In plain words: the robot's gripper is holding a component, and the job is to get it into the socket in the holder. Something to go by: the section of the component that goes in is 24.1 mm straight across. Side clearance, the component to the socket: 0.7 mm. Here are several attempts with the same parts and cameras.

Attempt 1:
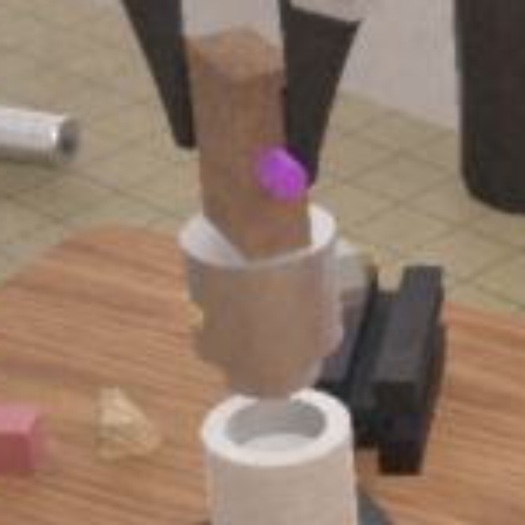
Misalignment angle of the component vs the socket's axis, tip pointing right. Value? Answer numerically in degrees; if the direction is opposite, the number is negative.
0
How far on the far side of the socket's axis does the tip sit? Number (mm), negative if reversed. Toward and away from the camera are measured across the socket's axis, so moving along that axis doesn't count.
0
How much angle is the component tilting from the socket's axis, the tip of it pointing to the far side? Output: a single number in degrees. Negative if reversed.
0
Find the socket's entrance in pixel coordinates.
[275, 424]

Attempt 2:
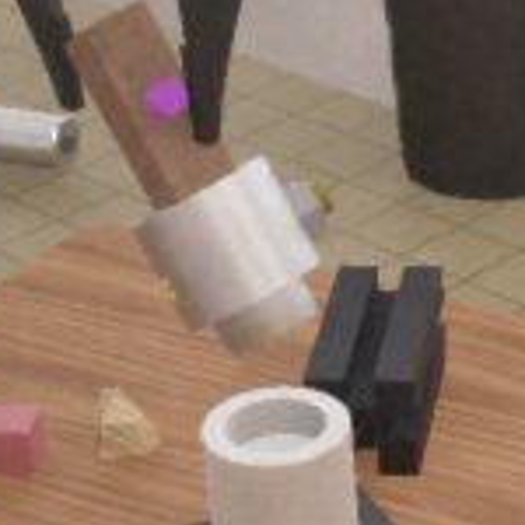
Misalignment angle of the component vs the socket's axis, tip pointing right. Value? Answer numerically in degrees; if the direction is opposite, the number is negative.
24
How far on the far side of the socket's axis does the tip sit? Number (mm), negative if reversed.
-1
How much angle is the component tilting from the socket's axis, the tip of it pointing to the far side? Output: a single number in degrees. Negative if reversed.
-23
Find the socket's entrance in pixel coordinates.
[275, 424]

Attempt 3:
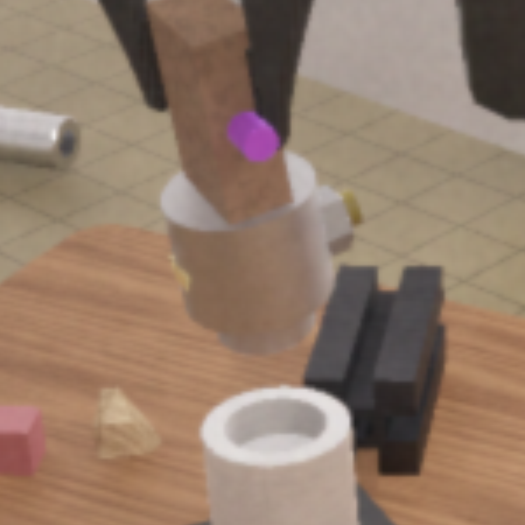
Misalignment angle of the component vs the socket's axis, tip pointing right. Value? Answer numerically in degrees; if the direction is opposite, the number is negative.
5
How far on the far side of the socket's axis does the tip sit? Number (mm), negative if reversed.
0
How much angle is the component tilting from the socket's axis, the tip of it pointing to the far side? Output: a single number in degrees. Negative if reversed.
5
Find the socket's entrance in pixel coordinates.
[275, 424]

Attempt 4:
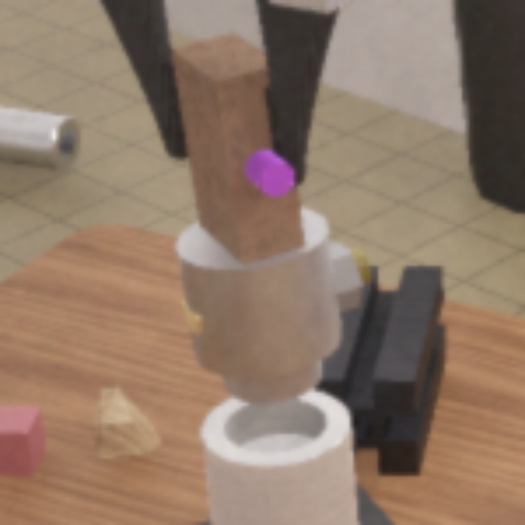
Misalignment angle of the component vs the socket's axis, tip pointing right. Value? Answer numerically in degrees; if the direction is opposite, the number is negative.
3
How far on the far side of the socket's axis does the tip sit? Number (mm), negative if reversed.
3
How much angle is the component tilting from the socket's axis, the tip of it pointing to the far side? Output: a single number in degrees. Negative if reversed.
-3
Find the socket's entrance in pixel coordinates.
[275, 424]

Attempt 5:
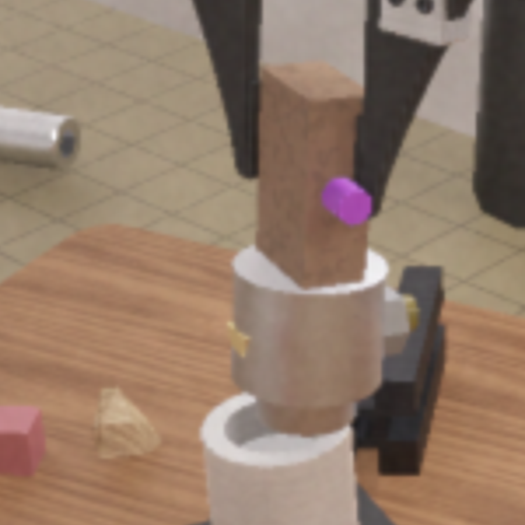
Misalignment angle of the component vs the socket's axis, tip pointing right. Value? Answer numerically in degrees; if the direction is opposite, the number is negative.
-6
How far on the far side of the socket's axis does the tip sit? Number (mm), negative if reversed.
-7
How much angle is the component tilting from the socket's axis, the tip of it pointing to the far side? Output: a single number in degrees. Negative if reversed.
-6
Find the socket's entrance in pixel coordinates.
[275, 424]

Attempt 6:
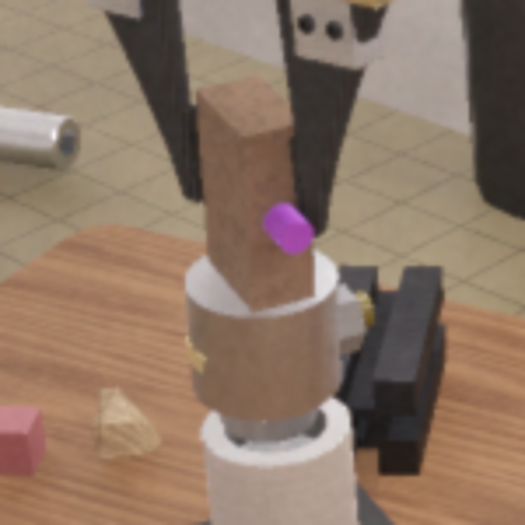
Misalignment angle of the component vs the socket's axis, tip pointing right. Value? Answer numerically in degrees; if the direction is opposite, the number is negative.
-2
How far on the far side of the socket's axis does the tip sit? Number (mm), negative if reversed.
1
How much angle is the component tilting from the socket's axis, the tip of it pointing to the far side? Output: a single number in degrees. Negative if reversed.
2
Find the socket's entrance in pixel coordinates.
[275, 424]

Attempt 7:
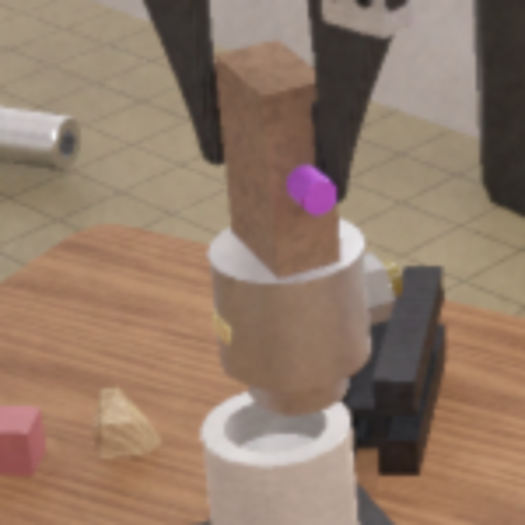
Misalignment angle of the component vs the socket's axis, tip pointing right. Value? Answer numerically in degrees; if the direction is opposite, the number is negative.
0
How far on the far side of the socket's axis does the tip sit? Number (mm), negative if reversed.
-5
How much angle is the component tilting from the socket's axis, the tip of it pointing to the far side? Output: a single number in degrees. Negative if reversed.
0
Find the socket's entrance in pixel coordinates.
[275, 424]

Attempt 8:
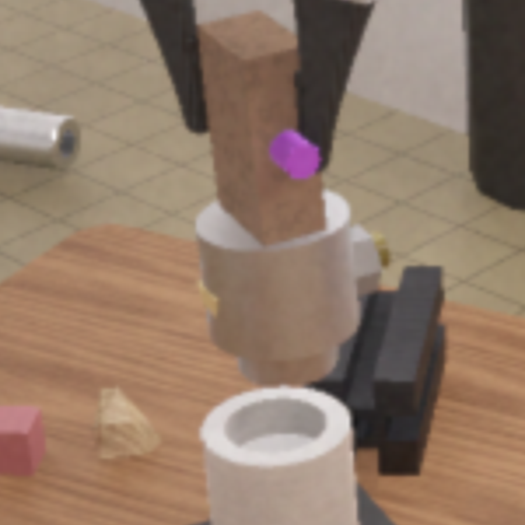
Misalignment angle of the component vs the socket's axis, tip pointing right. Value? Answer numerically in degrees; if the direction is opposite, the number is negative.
1
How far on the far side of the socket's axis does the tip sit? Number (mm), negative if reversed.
-1
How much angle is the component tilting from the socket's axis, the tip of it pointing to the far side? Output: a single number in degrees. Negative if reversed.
-2
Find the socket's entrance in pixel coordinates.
[275, 424]
